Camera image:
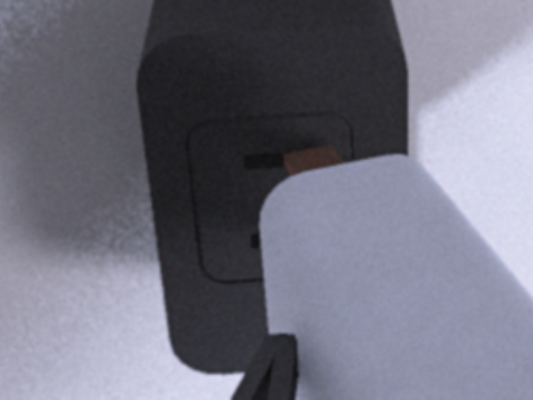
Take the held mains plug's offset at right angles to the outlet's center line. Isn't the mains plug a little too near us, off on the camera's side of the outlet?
Yes

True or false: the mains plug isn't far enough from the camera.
True

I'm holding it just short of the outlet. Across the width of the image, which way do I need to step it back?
To the left.

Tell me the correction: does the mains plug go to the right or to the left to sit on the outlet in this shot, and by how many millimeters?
To the left, 4.7 millimeters

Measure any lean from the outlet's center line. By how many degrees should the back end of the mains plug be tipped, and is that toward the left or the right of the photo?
14°, toward the left.

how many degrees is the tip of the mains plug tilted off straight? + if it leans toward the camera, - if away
-7°

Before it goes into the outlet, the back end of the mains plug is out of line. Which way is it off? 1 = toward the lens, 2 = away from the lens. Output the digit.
1

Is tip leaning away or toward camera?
away
